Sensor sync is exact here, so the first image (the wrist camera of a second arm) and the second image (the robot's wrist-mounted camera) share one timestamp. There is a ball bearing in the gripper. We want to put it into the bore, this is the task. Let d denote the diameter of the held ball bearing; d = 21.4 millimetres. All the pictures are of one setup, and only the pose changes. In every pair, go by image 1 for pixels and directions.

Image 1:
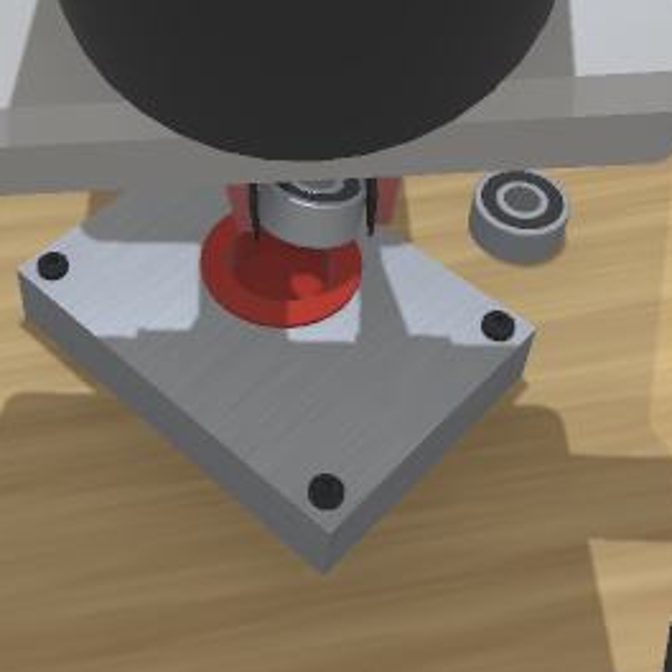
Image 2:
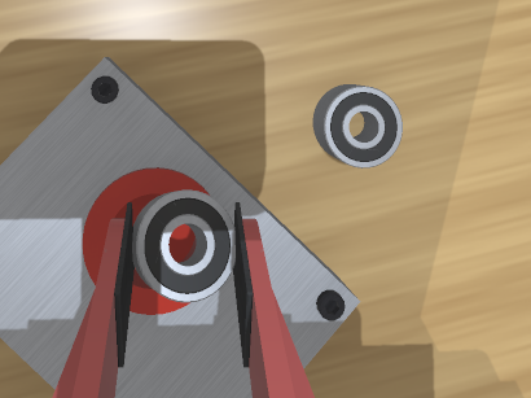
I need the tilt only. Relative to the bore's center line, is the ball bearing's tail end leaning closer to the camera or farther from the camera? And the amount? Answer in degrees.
farther, 16 degrees
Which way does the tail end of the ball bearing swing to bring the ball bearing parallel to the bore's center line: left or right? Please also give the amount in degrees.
left, 7 degrees
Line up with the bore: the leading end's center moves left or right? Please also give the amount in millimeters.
left, 4.8 mm
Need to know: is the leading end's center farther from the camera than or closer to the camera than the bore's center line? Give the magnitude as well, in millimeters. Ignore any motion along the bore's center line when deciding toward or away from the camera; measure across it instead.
farther, 3.2 mm
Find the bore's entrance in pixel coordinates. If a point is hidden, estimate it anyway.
(281, 259)
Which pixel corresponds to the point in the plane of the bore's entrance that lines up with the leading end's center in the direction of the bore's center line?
(304, 249)

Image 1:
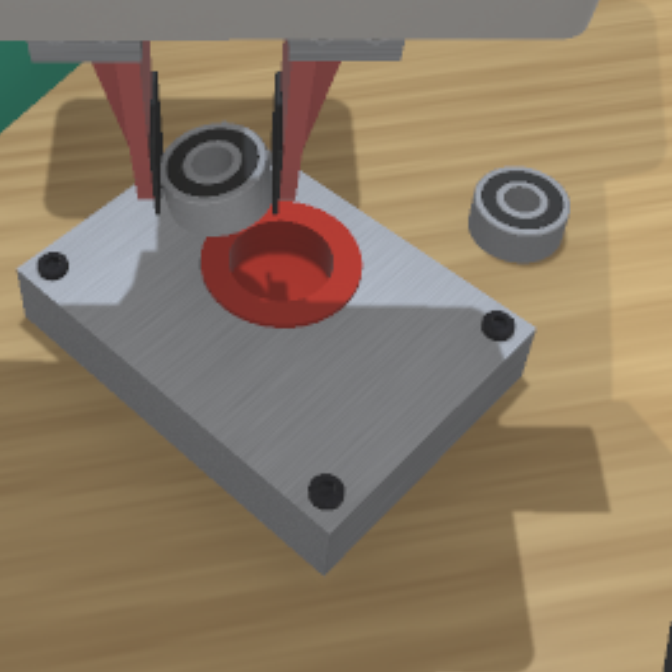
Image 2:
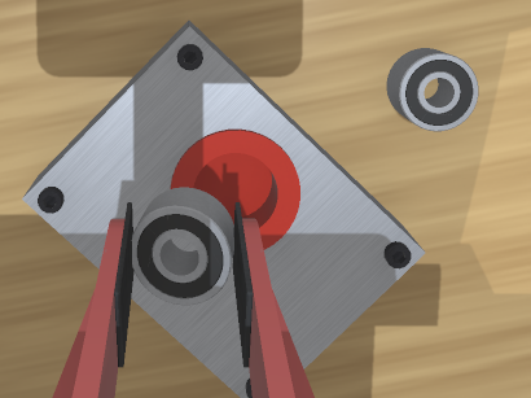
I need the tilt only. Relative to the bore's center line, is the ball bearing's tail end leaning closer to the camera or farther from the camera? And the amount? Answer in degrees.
closer, 1 degree
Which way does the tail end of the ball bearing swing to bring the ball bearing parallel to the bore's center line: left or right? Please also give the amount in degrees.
right, 11 degrees
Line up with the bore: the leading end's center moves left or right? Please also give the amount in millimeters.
right, 12.4 mm
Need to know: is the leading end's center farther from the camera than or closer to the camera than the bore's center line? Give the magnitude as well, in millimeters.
closer, 0.8 mm
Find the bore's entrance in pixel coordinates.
(281, 259)
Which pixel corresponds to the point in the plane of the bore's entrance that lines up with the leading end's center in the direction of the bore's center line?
(221, 261)

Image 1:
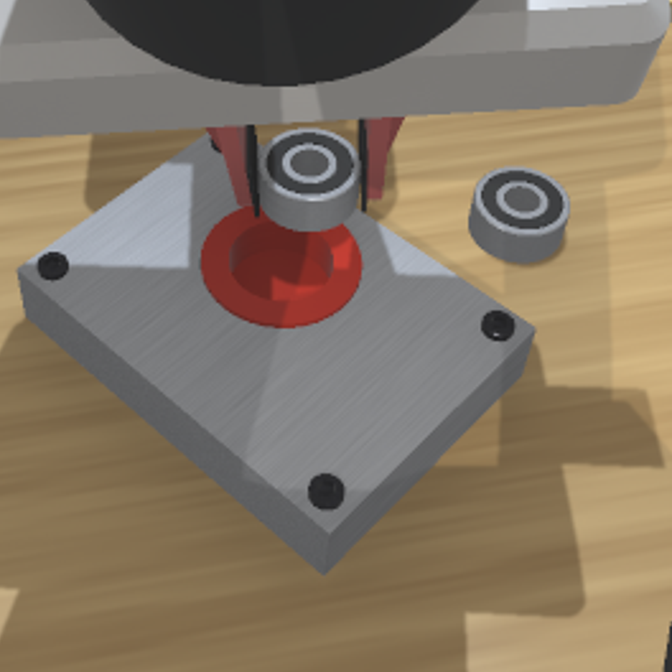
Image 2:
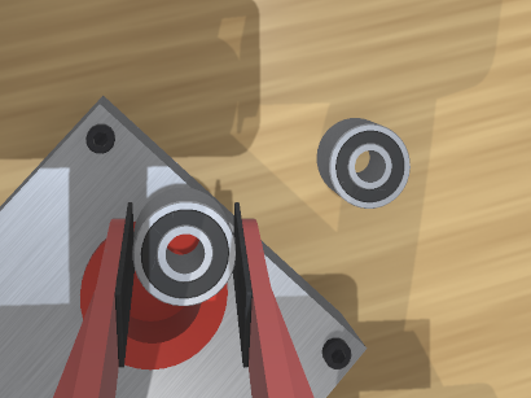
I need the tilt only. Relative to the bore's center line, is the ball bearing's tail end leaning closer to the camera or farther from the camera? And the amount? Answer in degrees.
0 degrees
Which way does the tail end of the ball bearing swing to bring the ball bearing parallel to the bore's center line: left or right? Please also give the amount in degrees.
right, 1 degree
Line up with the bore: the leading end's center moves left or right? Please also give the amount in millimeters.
left, 4.7 mm
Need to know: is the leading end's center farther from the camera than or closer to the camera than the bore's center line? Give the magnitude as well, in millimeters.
farther, 15.0 mm
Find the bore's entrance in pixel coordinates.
(281, 259)
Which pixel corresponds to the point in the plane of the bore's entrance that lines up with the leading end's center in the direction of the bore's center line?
(306, 208)

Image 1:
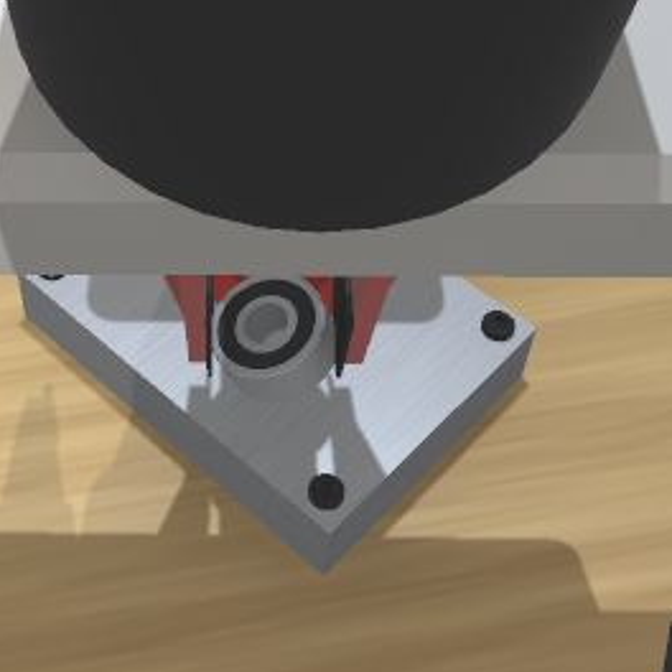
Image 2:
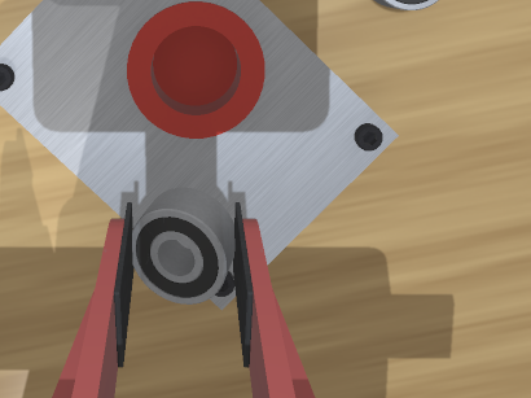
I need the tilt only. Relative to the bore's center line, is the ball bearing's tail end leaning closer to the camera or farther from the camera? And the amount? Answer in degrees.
closer, 8 degrees
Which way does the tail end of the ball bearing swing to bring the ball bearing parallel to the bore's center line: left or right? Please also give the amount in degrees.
right, 18 degrees
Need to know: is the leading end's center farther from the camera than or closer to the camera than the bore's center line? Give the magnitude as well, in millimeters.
closer, 33.5 mm
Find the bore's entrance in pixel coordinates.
(281, 259)
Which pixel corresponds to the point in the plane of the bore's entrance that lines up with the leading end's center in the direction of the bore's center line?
(278, 394)

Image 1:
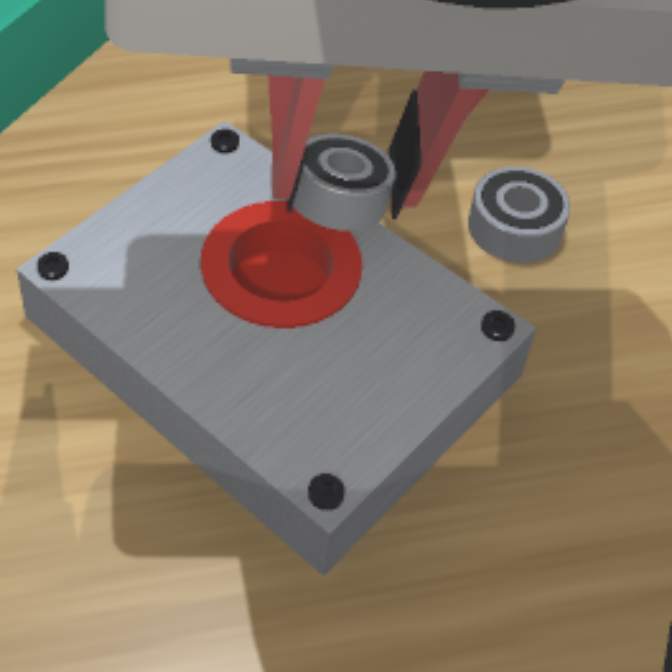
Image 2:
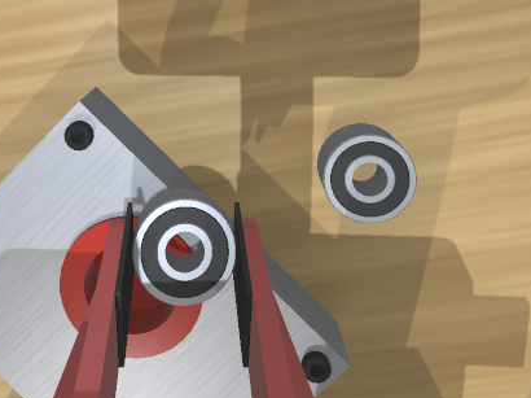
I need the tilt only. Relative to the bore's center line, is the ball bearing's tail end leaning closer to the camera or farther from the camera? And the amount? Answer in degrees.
farther, 10 degrees
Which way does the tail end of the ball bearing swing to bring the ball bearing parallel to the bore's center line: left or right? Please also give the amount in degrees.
left, 8 degrees
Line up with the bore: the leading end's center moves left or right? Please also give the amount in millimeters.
left, 10.7 mm
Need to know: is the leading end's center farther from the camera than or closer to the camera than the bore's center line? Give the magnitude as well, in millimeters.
farther, 15.6 mm
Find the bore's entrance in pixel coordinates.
(281, 259)
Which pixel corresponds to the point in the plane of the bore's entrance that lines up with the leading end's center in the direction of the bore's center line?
(335, 208)
